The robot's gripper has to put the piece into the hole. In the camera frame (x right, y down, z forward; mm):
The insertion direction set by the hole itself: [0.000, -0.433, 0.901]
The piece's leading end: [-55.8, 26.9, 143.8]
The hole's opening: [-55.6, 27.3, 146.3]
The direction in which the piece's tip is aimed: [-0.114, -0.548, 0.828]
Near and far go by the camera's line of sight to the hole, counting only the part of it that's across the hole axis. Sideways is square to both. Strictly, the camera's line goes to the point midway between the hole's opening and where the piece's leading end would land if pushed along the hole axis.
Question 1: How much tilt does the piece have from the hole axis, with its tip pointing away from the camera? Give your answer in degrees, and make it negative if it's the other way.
-3
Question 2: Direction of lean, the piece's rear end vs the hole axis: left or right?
Right
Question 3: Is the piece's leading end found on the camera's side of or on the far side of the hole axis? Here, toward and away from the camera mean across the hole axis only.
Camera's side
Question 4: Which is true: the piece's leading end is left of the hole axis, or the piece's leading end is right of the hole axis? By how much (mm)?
0.9 mm left
